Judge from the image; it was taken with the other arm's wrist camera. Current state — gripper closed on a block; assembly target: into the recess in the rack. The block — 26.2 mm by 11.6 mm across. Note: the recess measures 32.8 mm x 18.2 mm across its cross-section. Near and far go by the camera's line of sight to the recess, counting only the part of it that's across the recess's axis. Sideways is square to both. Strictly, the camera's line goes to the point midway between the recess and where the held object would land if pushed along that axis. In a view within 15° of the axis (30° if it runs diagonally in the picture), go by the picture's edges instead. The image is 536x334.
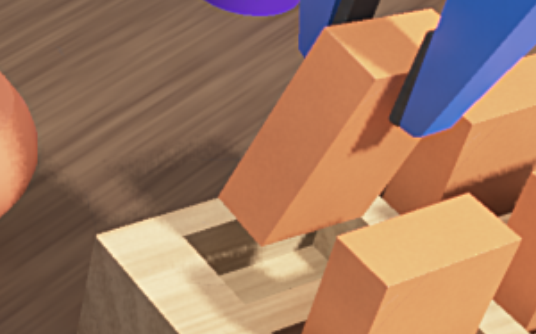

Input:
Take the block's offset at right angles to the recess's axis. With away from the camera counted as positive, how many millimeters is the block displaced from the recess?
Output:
1.4 mm

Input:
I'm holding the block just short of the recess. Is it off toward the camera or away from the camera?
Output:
It's off away from the camera.

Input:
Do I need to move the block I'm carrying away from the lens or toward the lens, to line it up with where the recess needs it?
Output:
I need to move it toward the lens.

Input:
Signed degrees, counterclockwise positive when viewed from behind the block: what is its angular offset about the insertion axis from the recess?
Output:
+6

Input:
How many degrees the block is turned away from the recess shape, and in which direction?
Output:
6° counterclockwise

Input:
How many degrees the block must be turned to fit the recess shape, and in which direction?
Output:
6° clockwise

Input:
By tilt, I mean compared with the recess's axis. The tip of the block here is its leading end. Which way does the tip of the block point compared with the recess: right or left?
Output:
Left

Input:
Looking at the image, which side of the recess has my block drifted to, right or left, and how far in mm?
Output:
Left, 1.7 mm

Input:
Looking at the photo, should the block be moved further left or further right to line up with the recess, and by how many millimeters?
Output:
Further right, 1.7 mm

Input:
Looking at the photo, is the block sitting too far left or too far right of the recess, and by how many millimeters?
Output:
Too far left, 1.7 mm
